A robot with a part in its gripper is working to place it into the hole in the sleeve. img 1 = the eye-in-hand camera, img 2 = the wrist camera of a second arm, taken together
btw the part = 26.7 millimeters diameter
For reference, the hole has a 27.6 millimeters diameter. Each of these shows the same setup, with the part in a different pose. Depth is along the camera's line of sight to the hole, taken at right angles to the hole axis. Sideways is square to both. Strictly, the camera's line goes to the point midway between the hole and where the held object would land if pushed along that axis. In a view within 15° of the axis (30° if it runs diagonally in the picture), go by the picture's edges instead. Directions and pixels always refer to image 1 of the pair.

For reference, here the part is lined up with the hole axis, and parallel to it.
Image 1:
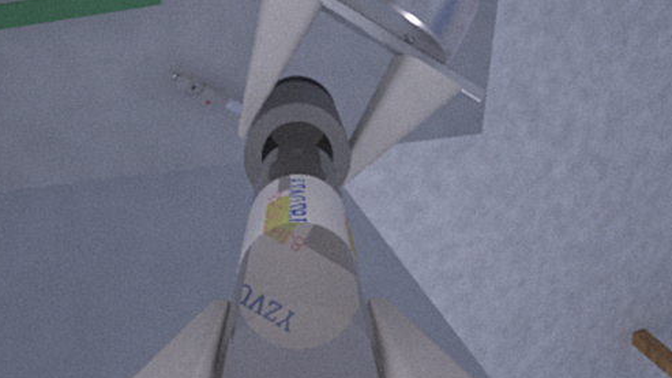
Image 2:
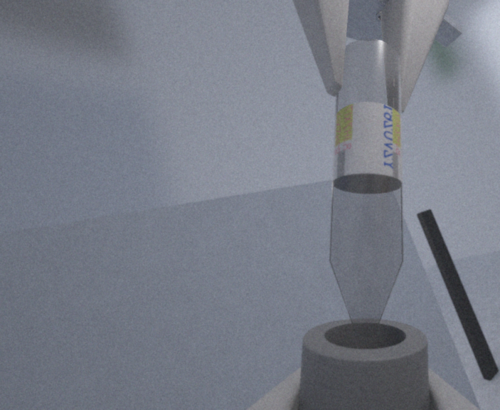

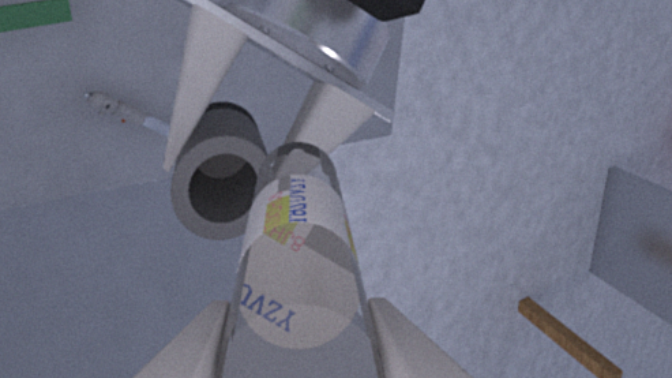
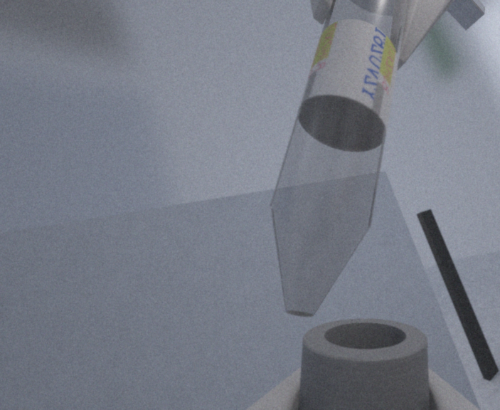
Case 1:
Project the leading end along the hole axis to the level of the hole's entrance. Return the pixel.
(291, 147)

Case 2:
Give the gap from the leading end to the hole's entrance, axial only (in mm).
12.2

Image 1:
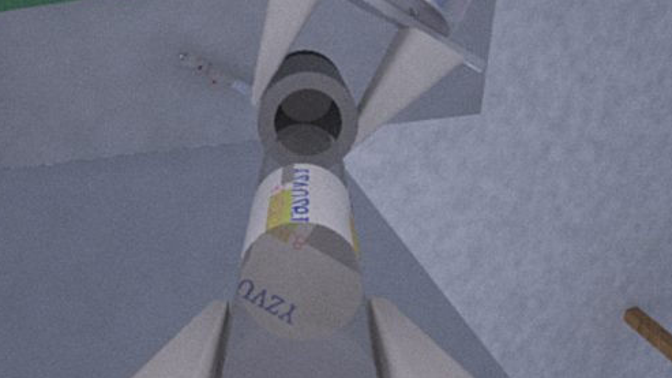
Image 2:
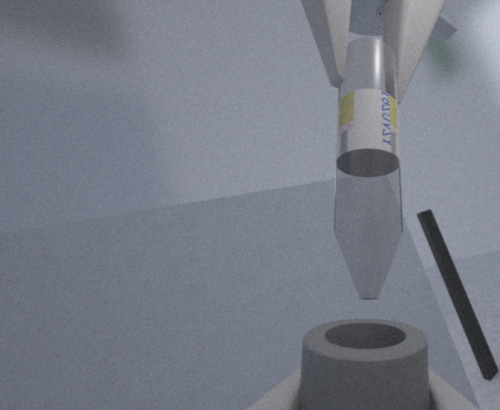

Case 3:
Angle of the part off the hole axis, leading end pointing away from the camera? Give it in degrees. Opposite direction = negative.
-4

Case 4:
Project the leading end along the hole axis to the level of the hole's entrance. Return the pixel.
(302, 125)

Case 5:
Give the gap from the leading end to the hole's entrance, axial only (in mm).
11.0

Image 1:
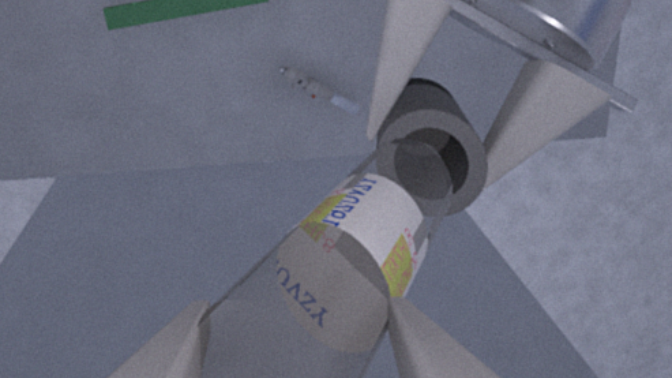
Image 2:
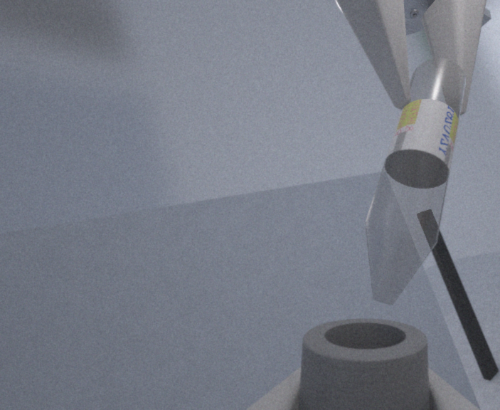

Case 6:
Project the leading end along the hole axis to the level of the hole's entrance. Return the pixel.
(425, 143)

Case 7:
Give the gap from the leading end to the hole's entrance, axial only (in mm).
11.2

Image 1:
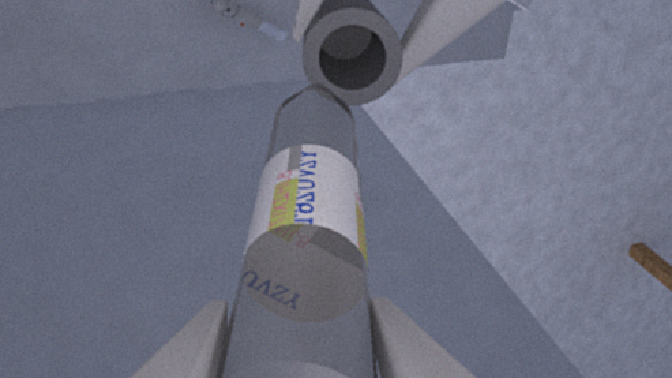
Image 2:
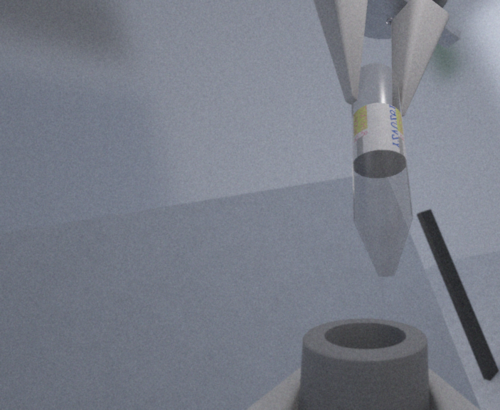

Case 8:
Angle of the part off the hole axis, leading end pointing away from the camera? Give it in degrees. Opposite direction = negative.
-9

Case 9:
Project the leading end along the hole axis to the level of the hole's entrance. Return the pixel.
(316, 75)

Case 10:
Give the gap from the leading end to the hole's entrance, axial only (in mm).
17.9

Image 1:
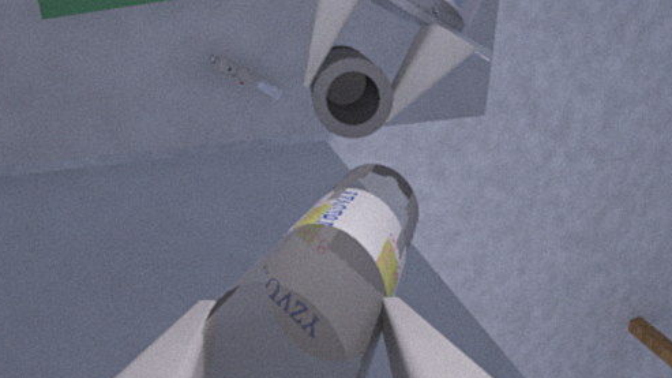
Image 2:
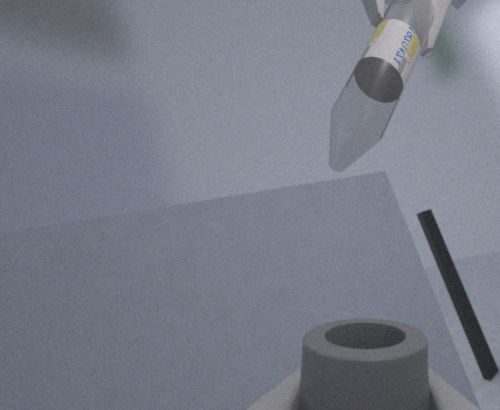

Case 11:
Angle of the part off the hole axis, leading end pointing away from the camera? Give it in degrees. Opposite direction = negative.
16

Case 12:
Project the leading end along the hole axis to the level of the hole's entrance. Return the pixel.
(363, 134)

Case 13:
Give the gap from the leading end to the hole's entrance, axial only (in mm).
64.3
